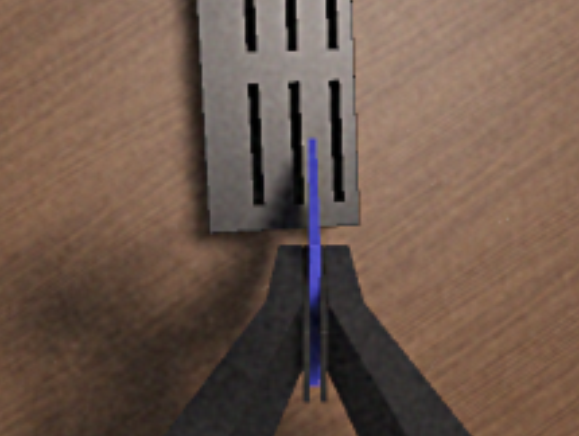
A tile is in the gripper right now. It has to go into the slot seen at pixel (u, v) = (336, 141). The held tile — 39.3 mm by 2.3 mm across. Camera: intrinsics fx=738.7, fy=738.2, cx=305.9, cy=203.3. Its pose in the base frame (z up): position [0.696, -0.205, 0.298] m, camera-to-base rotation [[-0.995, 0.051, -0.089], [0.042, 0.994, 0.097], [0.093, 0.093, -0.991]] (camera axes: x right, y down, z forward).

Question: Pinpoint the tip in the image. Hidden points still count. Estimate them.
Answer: (312, 197)

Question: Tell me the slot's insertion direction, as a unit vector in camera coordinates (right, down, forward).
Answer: [-0.09, -0.09, 0.99]

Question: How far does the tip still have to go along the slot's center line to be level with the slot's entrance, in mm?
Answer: Unclear when looking along the axis: roughly 0 to 25 mm. A side view would help.

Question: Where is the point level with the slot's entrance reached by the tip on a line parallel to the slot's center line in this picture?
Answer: (307, 194)

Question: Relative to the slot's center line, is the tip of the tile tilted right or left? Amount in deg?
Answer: 5 degrees right

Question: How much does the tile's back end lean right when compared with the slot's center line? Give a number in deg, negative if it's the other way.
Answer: -5

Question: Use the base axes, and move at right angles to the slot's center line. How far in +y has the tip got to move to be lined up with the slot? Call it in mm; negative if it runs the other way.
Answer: -17.1

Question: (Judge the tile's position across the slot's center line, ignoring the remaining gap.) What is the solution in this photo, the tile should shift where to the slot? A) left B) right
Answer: B

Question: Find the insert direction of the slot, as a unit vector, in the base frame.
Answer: [0.00, 0.00, -1.00]

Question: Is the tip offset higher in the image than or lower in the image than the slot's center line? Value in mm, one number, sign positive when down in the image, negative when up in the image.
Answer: +17.5

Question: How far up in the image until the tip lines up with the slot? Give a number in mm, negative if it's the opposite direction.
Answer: +17.5

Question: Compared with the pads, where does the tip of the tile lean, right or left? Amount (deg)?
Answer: 0 degrees

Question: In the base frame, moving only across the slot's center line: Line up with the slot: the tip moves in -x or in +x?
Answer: -x

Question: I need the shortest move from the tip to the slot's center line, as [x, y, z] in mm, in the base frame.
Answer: [-10.4, -17.1, 0.0]

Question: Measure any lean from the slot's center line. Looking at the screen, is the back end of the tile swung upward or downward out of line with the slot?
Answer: downward

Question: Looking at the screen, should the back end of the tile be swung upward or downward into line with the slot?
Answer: upward
